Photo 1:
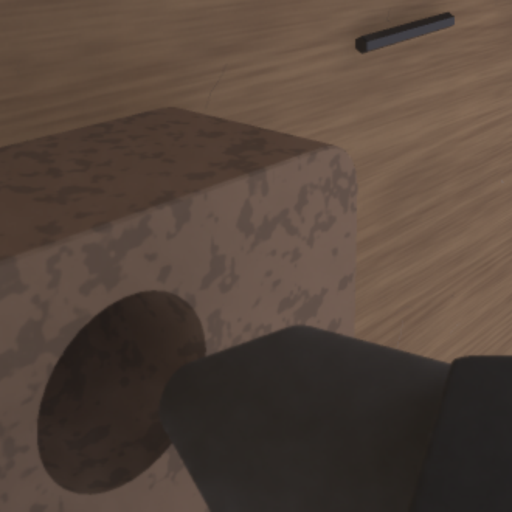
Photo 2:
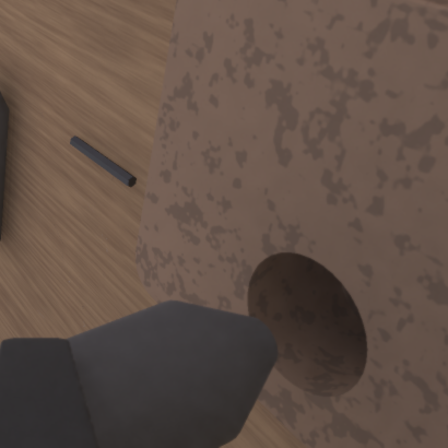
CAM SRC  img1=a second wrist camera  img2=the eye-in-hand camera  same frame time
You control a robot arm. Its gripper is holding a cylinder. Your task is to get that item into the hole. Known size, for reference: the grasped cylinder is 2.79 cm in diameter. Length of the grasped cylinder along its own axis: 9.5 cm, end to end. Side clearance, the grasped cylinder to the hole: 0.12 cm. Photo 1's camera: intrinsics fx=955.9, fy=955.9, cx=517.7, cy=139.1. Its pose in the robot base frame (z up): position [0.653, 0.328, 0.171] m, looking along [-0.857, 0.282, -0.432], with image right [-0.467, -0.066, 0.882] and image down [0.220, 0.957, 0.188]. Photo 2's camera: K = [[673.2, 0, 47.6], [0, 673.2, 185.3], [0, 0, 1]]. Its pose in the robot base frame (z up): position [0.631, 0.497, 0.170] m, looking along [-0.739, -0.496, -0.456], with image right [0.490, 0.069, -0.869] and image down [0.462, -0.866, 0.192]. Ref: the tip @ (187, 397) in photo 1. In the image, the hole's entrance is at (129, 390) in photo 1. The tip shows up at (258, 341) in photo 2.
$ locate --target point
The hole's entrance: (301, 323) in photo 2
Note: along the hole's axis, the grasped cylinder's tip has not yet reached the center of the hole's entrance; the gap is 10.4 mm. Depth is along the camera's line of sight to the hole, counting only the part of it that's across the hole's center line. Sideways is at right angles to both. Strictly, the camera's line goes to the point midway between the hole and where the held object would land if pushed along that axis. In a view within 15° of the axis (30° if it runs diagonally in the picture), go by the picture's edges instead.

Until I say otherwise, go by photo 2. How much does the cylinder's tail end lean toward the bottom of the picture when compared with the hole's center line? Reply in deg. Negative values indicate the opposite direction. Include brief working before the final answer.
Tip at (258, 341)
30 mm back along its center line: (135, 395)
If it were straight, that would be at (138, 390)
The difference has a component of 3.6 px toward the bottom of the picture
At about 5.79 px/mm, that's 3.6 / 5.79 = 0.6 mm
Its tail end leans asin(0.6 / 30) = 1° that way, so its tip points toward the top of the picture
Final answer: 1
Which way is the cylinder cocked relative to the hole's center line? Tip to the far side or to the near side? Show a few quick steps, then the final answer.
Tip at (258, 341)
30 mm back along its center line: (135, 395)
If it were straight, that would be at (138, 390)
The difference has a component of 4.5 px to the far side
At about 2.66 px/mm, that's 4.5 / 2.66 = 1.7 mm
Its tail end leans asin(1.7 / 30) = 3° that way, so its tip points to the near side
Final answer: Near side
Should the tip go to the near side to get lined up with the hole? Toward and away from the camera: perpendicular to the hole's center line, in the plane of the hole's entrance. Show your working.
Photo 2: tip at (258, 341), hole at (301, 323)
Photo 1: tip at (187, 397), hole at (129, 390)
Let g be the gap along the axis, d the offset away from photo 2's camera, and s the offset downward in photo 2
s ≈ 0.0 mm
In photo 2 it looks 9.1 mm out along the axis: 0.73 g + 0.68 d = 9.1
In photo 1 it looks -2.3 mm across the axis (down is positive): -0.99 d + 0.13 s = -2.3
Solving: g = 10.3 mm, d = 2.3 mm
Final answer: Yes
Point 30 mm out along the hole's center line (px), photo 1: (287, 458)
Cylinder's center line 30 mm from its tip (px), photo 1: (359, 454)
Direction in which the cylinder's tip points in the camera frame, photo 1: [-0.89, -0.13, 0.43]
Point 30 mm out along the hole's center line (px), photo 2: (189, 370)
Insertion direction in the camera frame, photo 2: [0.87, -0.19, 0.46]
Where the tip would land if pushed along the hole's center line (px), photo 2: (294, 326)
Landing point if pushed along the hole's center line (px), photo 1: (135, 375)
